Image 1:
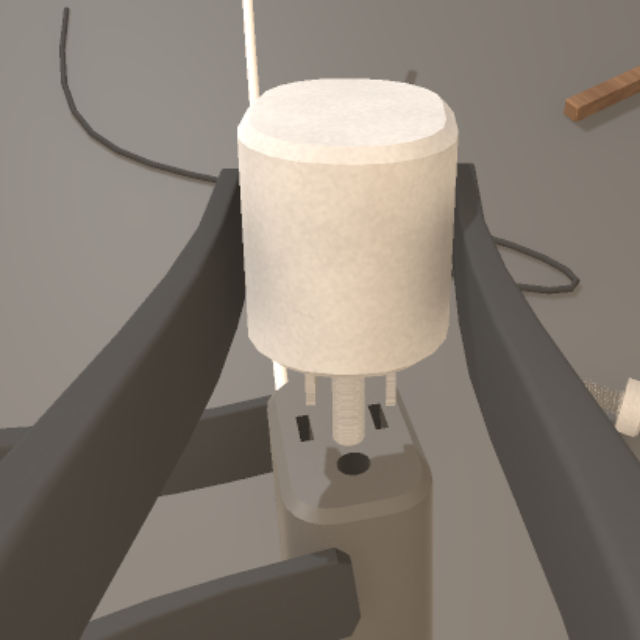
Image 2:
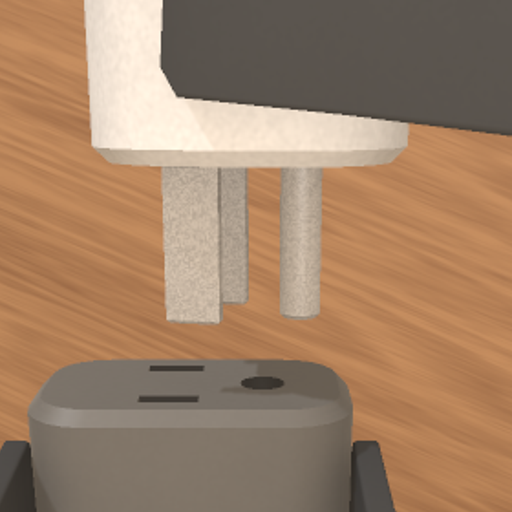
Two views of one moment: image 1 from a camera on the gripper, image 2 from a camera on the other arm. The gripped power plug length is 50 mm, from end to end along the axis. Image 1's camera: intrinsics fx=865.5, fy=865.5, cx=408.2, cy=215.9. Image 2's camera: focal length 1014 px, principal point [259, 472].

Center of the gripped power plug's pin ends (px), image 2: [251, 314]
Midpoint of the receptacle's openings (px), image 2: [214, 383]
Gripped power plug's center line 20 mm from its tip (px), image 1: [349, 303]
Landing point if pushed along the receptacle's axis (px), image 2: [251, 382]
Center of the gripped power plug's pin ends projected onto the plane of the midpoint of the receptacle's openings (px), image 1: [352, 457]
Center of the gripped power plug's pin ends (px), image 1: [350, 414]
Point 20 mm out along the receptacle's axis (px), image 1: [341, 337]
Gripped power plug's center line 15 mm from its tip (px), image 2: [250, 184]
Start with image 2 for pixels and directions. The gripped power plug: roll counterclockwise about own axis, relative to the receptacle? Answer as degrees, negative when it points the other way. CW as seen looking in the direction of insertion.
-12.8
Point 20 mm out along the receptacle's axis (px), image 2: [211, 215]
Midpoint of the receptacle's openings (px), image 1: [347, 440]
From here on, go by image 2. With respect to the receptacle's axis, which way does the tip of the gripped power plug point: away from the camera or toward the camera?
Toward
